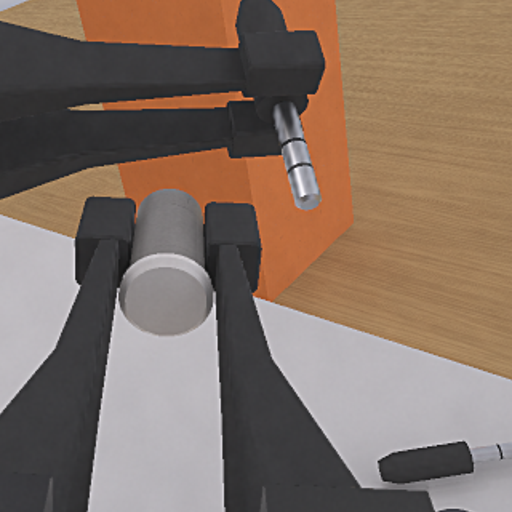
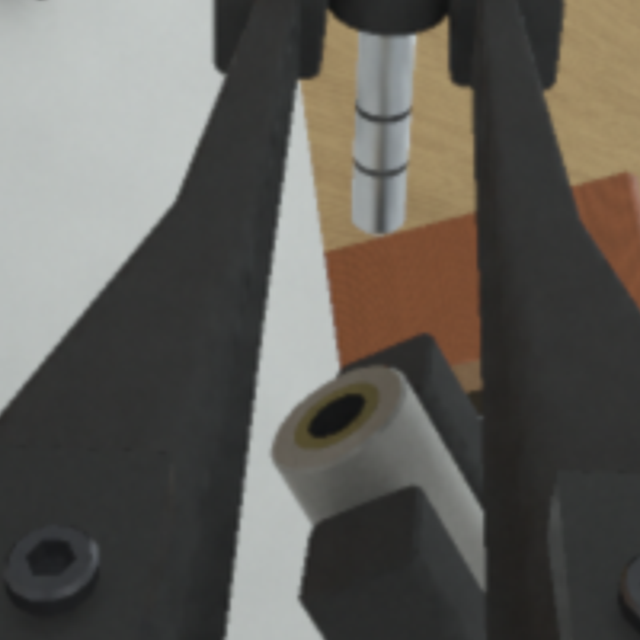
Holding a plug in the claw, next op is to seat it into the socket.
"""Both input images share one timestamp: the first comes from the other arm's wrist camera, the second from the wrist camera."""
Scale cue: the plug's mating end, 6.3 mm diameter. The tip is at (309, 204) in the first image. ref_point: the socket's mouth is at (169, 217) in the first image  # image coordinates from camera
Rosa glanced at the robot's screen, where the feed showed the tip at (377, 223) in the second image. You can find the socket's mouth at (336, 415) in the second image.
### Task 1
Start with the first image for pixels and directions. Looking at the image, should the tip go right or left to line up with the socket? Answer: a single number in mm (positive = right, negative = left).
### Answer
-32.6
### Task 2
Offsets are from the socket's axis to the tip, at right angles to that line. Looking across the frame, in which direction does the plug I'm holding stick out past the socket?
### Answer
To the right.
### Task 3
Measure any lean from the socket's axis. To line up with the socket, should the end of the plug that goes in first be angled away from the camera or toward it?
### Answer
toward
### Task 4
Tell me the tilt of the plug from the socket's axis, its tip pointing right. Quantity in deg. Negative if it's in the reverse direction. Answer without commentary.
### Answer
4
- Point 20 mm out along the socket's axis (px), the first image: (171, 182)
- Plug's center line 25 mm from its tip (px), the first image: (286, 122)
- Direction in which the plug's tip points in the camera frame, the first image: [0.14, 0.84, -0.52]
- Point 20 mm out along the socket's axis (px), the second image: (240, 255)
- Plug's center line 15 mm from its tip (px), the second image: (382, 118)
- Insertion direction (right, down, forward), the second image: [0.45, 0.85, 0.26]
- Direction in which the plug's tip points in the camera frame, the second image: [-0.05, 0.88, 0.47]
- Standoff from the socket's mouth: 3.0 mm
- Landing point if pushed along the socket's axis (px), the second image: (389, 243)
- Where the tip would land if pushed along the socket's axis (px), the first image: (311, 210)
